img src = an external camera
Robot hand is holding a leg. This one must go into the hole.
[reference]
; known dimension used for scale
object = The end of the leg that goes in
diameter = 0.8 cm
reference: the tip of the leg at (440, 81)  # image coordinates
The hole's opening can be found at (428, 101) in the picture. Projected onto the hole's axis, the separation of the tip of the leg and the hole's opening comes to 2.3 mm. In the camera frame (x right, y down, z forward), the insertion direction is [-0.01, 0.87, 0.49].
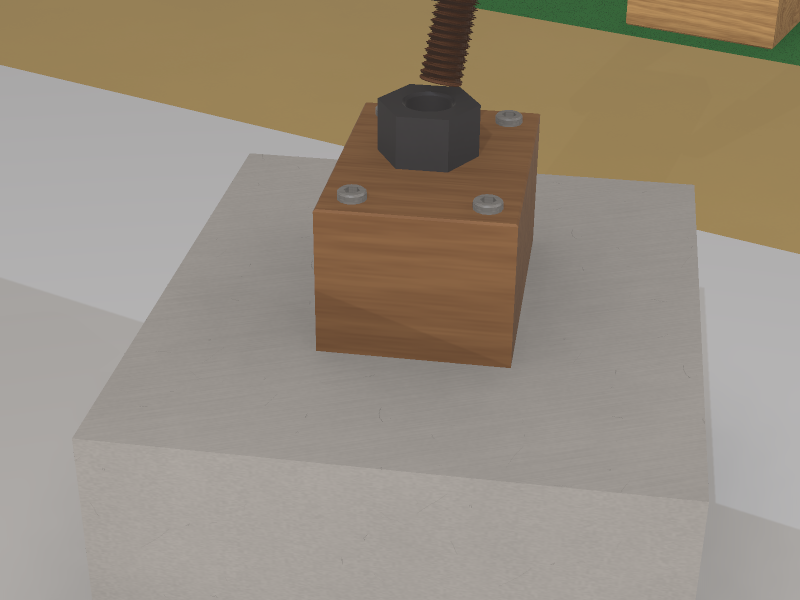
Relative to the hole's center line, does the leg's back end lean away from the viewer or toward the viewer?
away

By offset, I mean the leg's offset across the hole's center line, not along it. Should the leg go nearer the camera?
Yes

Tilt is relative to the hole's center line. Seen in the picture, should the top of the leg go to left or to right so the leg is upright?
left

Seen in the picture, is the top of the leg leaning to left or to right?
right

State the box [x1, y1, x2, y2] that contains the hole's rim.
[404, 92, 453, 110]

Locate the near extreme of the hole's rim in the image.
(428, 110)

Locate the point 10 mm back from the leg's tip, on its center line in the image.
(451, 25)

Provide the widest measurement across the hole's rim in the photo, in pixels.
48

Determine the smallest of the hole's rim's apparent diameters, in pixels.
18

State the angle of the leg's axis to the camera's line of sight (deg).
82

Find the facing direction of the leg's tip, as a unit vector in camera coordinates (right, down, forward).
[-0.20, 0.94, 0.28]

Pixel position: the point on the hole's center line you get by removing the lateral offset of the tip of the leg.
(429, 89)

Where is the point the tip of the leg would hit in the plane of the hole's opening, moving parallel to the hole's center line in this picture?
(439, 93)

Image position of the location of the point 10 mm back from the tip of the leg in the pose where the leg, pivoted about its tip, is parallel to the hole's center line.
(441, 27)
